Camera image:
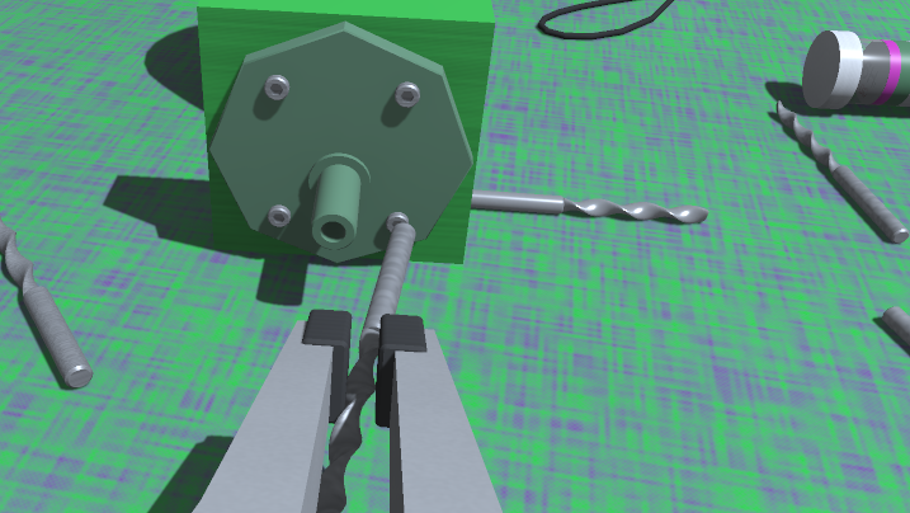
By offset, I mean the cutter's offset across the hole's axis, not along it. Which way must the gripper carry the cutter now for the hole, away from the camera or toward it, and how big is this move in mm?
Away from the camera, 8 mm.
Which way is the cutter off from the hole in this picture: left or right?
right
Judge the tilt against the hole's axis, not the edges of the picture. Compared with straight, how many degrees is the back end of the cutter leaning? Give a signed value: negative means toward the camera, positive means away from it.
-2.7°
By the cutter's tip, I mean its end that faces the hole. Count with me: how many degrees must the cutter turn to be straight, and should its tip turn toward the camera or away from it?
2.7 degrees, toward the camera.
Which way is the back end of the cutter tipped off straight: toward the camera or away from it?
The back end is tipped toward the camera.
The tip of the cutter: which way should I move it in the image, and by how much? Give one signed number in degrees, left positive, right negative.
7.9°
